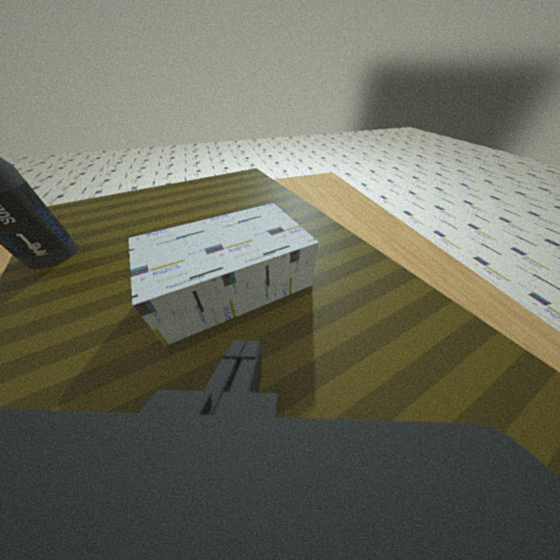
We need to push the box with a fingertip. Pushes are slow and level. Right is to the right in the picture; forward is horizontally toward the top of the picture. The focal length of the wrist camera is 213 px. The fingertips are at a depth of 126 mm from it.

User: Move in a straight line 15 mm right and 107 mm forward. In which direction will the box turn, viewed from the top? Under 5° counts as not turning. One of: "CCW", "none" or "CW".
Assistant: CCW
